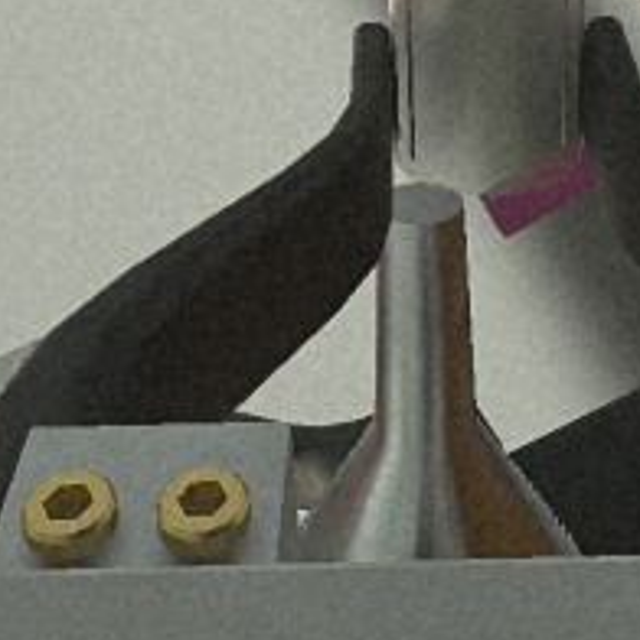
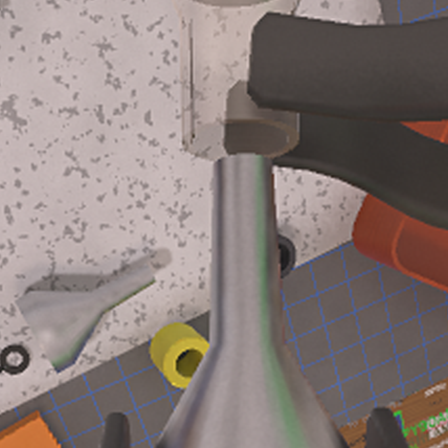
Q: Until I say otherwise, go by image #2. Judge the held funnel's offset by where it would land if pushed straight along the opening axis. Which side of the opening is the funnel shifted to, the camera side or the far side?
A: The camera side, 8 mm.
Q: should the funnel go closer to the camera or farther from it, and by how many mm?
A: farther from the camera, 8 mm
